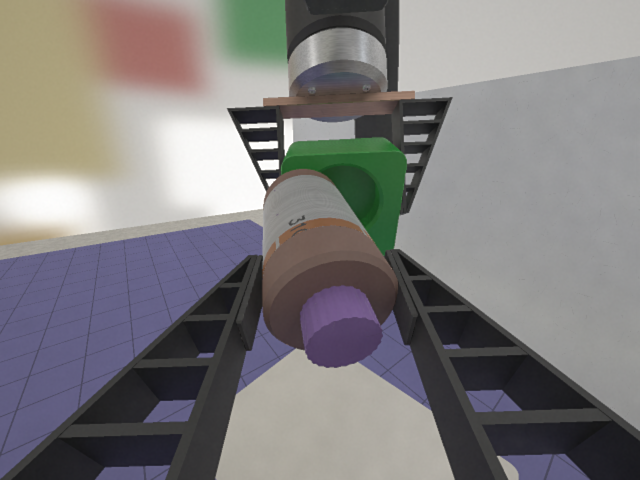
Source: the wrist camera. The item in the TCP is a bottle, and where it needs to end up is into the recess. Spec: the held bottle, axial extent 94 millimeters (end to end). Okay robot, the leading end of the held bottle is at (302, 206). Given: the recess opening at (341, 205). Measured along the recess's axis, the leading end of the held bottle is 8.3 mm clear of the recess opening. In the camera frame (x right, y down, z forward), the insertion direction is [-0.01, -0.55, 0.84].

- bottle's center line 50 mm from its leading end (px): (317, 254)
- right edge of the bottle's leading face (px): (335, 201)
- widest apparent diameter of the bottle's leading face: 70 px
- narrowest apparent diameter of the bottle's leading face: 63 px
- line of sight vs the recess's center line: 26°
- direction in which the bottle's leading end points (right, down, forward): [-0.19, -0.53, 0.83]
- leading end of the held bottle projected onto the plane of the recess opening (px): (302, 200)
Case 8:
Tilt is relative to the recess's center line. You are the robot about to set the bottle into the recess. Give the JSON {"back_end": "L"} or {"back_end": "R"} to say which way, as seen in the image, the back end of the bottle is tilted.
{"back_end": "R"}
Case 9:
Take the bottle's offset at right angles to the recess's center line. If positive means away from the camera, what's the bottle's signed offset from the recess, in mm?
-4.6 mm
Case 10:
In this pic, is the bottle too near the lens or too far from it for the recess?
Too near
